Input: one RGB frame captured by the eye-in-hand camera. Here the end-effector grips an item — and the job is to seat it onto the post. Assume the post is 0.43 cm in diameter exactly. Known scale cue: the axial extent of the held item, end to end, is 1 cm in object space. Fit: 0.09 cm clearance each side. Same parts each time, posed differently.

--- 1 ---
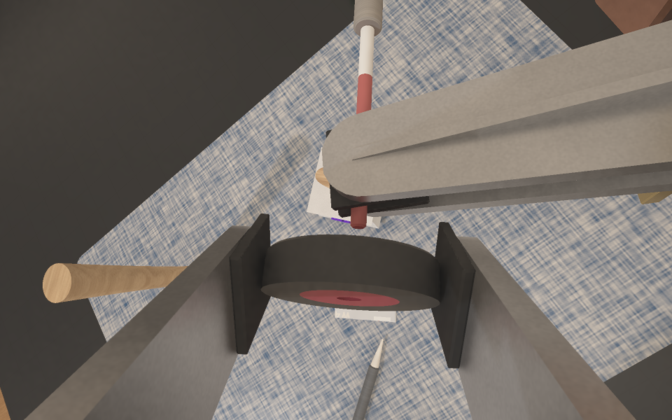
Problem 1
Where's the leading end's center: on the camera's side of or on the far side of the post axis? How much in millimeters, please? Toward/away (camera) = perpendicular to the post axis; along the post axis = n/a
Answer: Camera's side, 2.7 mm
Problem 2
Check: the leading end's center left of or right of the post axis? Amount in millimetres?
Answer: Left, 1.3 mm
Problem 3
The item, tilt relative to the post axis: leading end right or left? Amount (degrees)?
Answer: Right, 1°
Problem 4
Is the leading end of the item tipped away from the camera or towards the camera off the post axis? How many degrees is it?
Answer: Away, 4°
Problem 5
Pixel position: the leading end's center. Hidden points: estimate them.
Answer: (351, 259)
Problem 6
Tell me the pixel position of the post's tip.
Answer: (358, 227)
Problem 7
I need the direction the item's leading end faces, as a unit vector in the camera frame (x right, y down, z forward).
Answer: [0.08, -0.93, 0.35]

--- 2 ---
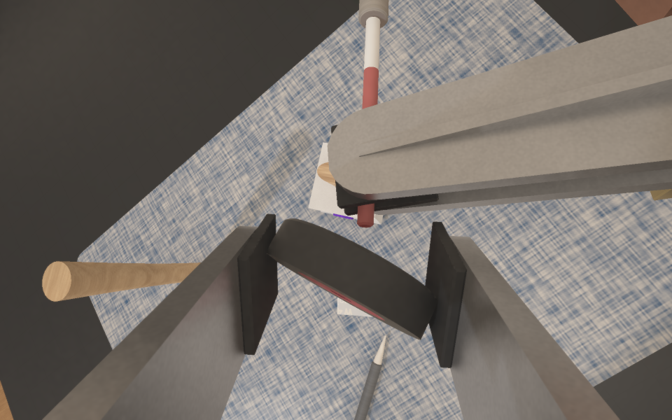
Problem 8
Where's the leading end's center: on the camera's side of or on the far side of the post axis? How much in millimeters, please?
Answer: Far side, 0.2 mm
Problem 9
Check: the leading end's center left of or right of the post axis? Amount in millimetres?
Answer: Left, 1.2 mm
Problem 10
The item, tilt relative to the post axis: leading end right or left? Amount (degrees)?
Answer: Right, 25°
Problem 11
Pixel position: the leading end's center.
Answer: (359, 260)
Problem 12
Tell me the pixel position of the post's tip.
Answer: (365, 226)
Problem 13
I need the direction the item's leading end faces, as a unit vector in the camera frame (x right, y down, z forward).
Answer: [0.48, -0.85, 0.22]

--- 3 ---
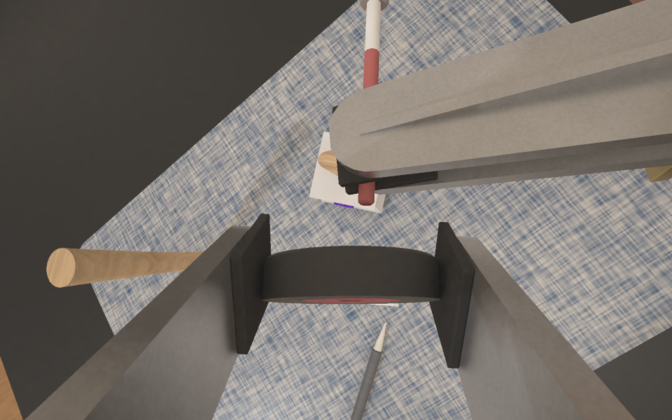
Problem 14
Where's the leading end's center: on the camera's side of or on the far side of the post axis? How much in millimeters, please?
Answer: Camera's side, 0.4 mm
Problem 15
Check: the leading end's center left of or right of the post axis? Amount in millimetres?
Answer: Left, 3.5 mm
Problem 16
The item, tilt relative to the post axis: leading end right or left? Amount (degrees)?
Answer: Left, 3°
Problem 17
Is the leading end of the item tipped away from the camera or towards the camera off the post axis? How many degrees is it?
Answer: Away, 1°
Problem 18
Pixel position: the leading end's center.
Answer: (350, 260)
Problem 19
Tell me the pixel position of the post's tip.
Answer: (366, 204)
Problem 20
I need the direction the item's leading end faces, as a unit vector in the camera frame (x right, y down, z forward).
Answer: [0.00, -0.96, 0.27]

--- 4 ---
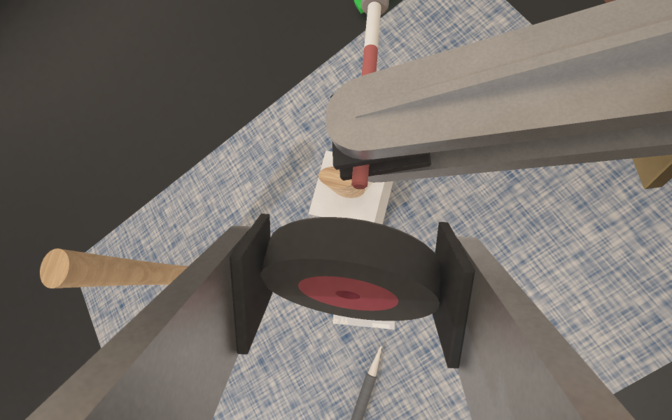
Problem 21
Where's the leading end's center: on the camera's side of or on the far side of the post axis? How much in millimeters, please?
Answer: Far side, 1.6 mm
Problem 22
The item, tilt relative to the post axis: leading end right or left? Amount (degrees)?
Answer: Right, 4°
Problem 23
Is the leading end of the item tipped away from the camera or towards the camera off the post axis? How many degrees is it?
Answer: Away, 9°
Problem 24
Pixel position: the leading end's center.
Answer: (353, 257)
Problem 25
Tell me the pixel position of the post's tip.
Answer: (359, 186)
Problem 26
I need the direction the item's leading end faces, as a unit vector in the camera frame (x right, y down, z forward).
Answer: [0.17, -0.86, 0.48]

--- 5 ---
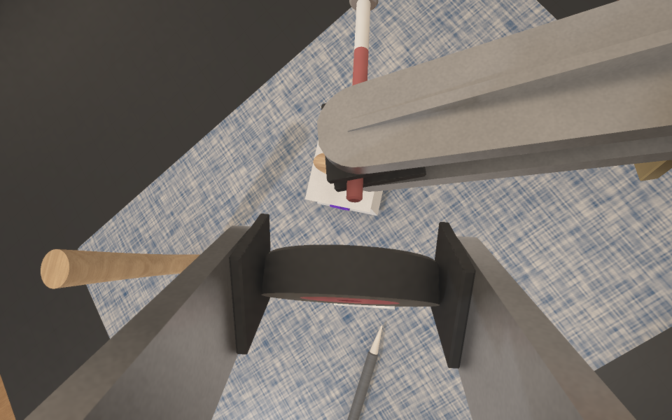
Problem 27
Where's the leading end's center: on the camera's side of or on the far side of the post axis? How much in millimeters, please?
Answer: 0.0 mm
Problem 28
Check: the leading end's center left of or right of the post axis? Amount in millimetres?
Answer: 0.0 mm
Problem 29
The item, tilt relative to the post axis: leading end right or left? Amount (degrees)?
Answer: 0°
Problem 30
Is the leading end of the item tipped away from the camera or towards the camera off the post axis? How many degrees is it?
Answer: 0°
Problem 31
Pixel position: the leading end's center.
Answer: (351, 260)
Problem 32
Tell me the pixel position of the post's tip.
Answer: (354, 200)
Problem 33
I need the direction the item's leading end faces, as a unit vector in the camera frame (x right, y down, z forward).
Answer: [0.06, -0.96, 0.27]

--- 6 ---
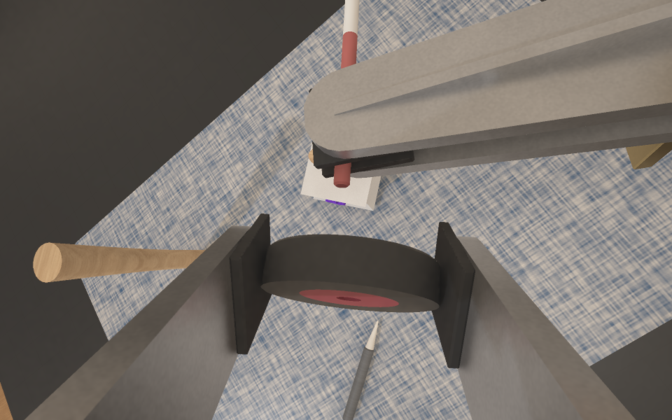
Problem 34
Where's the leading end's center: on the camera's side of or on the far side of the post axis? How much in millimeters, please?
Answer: Far side, 2.3 mm
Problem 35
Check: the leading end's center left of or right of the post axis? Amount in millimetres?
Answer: Right, 3.8 mm
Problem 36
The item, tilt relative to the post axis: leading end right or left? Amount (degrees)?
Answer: Right, 3°
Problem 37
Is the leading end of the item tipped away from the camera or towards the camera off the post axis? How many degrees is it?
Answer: Away, 5°
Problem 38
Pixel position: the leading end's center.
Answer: (352, 259)
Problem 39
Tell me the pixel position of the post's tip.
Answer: (341, 186)
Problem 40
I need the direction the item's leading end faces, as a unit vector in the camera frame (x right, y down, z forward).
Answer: [0.11, -0.93, 0.35]

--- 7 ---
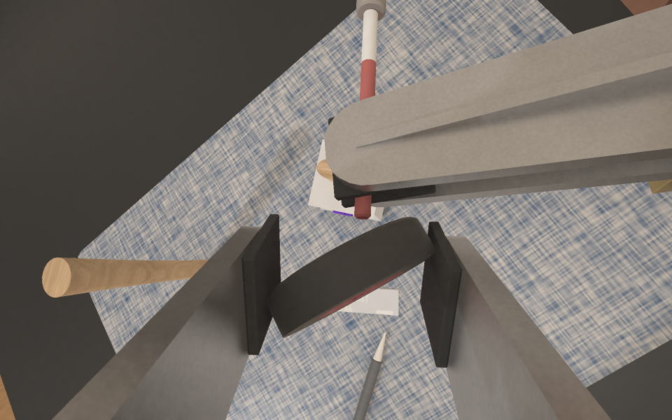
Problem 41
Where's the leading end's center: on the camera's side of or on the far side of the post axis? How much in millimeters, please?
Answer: Far side, 1.0 mm
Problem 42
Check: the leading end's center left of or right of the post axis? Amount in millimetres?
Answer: Left, 4.6 mm
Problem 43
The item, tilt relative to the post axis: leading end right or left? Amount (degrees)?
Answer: Left, 32°
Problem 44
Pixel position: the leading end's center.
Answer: (342, 259)
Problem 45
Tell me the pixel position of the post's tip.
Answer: (362, 217)
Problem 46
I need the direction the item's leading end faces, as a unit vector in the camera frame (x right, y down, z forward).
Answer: [-0.47, -0.84, 0.25]

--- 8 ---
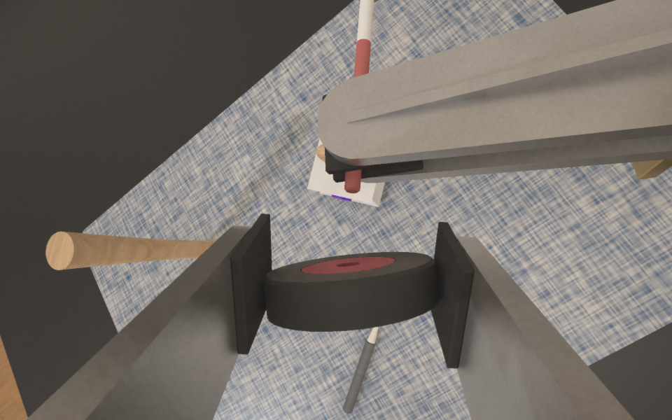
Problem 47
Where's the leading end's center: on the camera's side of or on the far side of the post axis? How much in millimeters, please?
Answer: Camera's side, 1.3 mm
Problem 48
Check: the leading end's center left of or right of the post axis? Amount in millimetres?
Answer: Right, 0.5 mm
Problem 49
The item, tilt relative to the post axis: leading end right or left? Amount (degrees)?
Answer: Left, 11°
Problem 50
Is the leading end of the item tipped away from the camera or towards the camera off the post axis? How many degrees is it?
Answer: Towards, 15°
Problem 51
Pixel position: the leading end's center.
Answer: (348, 264)
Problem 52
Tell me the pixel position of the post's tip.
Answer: (352, 191)
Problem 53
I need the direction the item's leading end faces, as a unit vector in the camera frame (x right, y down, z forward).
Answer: [-0.11, -0.99, 0.00]
